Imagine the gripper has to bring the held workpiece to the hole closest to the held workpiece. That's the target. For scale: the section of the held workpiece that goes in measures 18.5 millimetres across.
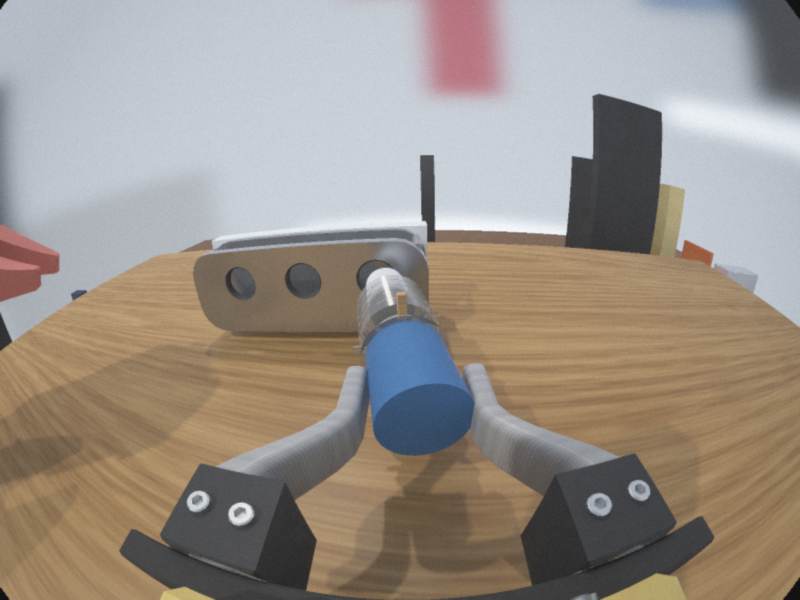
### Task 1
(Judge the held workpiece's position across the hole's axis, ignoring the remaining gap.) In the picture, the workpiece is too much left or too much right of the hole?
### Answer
Too much right
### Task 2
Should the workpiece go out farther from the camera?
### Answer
Yes
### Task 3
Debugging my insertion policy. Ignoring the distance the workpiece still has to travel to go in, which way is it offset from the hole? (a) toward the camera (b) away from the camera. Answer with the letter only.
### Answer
a
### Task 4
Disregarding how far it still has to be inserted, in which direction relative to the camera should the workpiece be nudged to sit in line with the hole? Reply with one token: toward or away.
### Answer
away
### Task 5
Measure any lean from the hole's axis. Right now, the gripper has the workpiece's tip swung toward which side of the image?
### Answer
Left
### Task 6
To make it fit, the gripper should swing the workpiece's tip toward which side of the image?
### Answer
Right
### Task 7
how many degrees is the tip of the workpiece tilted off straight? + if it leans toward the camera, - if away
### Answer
-4°
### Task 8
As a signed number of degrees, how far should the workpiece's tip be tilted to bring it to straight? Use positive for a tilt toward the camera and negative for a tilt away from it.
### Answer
+4°
